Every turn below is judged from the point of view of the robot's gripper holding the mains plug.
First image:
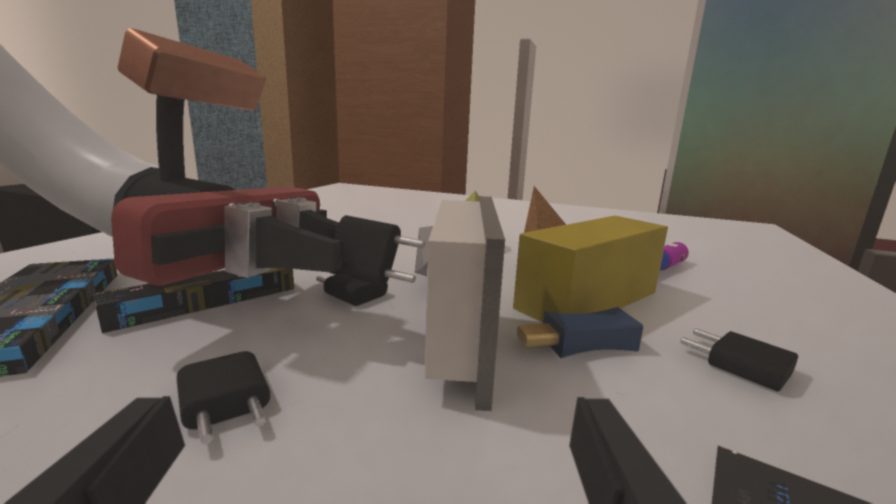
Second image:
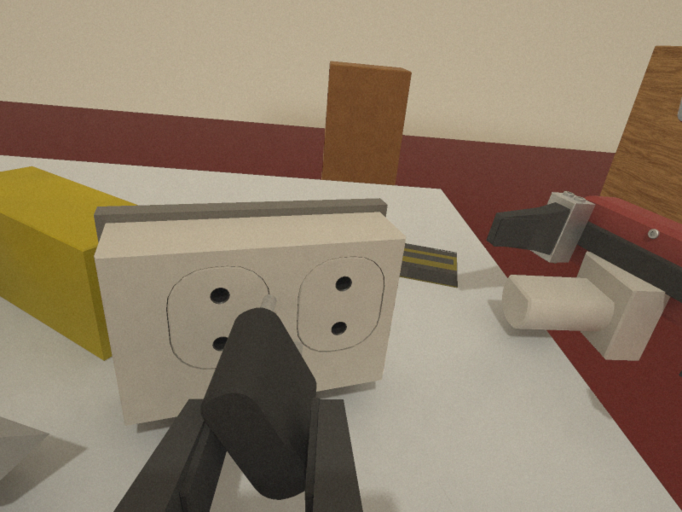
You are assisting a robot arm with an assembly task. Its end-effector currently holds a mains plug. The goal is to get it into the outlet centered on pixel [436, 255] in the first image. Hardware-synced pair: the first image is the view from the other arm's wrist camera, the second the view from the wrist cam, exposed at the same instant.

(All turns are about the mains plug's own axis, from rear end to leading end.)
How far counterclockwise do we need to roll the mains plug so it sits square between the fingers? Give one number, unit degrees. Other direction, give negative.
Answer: -25
